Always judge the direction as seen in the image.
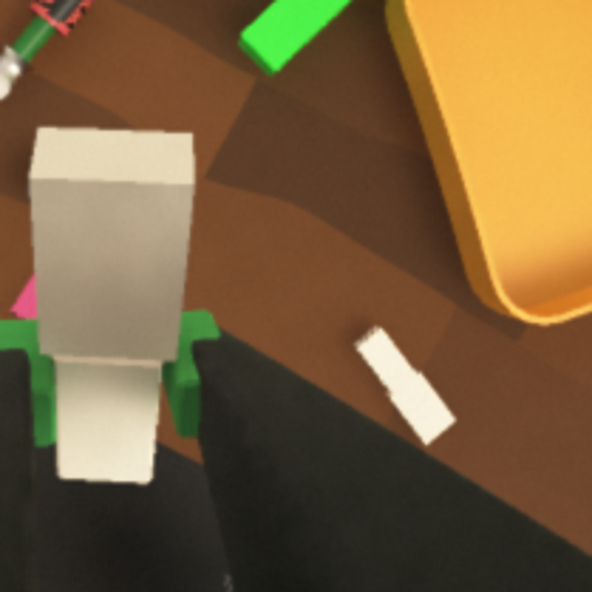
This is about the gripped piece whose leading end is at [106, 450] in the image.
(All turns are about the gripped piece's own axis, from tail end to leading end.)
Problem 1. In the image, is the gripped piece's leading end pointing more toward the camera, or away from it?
away
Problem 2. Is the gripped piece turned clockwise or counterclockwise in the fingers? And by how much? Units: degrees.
clockwise, 7.4°
